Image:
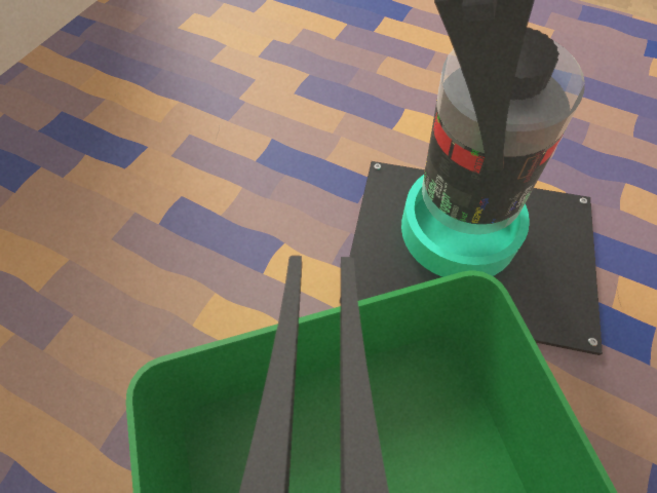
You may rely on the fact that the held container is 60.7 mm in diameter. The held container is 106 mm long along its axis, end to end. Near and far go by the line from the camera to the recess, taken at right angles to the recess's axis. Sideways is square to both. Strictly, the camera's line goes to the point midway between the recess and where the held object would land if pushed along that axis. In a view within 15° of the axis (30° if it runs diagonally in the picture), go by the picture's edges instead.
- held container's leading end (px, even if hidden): [471, 192]
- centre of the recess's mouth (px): [466, 211]
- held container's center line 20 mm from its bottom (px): [478, 173]
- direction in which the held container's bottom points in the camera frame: [0.08, 0.45, 0.89]
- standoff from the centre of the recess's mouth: 11.0 mm
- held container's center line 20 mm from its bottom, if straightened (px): [480, 171]
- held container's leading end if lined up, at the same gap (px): [471, 200]
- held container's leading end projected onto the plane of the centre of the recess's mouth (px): [467, 203]

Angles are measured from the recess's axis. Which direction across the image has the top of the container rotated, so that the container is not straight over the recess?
Left

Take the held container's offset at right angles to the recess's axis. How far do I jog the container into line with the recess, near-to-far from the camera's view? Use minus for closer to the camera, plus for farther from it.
-6.4 mm

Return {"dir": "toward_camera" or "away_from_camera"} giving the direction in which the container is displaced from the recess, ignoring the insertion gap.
{"dir": "away_from_camera"}

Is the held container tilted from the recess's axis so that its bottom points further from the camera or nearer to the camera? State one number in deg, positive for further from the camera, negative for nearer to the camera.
+6

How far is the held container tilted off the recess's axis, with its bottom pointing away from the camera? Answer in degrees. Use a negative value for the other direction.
+6
